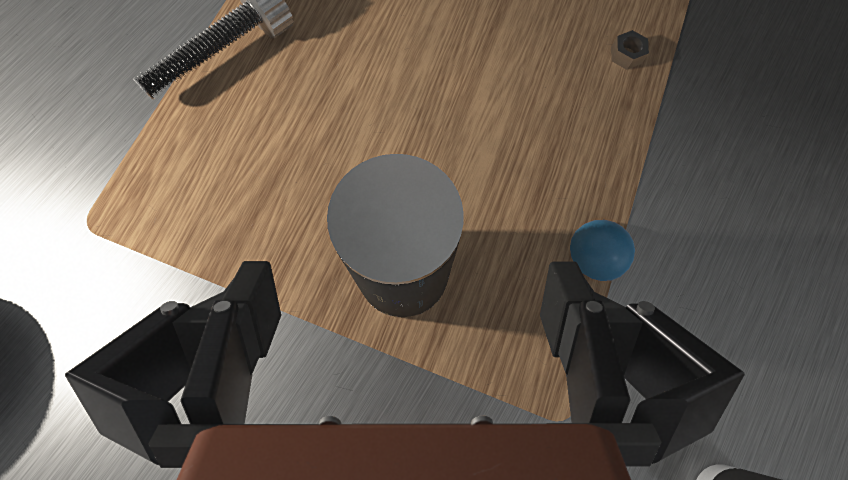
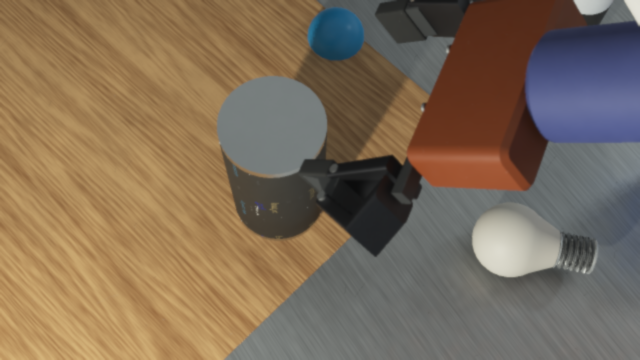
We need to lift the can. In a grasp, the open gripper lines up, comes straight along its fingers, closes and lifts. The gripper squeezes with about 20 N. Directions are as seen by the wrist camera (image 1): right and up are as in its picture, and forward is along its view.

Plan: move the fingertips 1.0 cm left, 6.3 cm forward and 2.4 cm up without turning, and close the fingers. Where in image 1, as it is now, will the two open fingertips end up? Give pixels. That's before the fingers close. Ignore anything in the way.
[298, 226] and [490, 226]

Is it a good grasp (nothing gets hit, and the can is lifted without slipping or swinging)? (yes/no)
yes

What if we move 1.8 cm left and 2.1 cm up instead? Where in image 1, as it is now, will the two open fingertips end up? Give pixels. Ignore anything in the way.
[225, 228] and [493, 229]

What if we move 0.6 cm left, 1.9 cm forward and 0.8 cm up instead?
[276, 262] and [515, 263]
